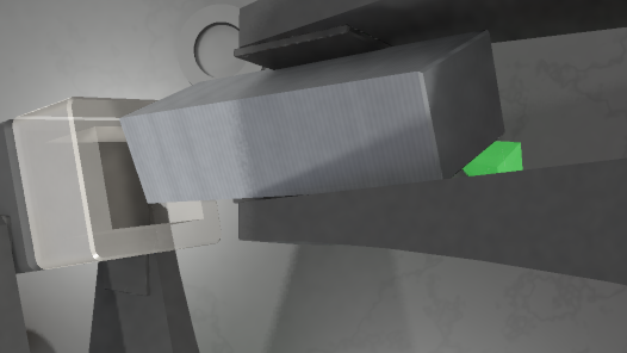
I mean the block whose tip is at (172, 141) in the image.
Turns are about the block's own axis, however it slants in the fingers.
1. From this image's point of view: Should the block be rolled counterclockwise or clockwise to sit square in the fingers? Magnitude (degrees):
26° clockwise
